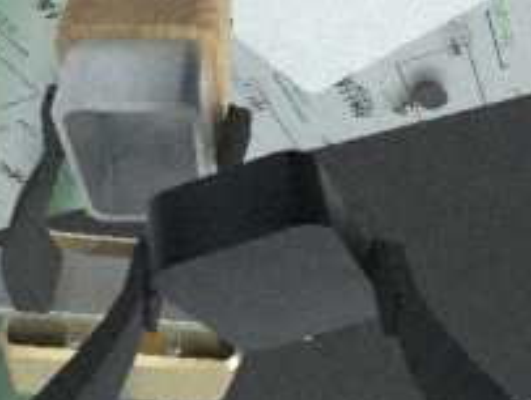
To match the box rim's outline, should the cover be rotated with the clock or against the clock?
with
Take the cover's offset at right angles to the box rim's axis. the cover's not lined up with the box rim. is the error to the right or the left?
to the right
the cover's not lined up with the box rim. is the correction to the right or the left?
to the left
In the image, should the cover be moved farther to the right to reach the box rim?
No
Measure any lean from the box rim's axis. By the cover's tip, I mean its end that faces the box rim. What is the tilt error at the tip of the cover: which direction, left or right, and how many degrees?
Left, 9°
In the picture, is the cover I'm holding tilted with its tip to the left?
Yes
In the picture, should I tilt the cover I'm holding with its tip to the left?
No
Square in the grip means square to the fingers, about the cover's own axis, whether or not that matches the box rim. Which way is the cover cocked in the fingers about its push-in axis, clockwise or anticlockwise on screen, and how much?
anticlockwise, 22°
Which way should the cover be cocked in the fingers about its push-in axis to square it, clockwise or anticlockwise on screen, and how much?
clockwise, 22°
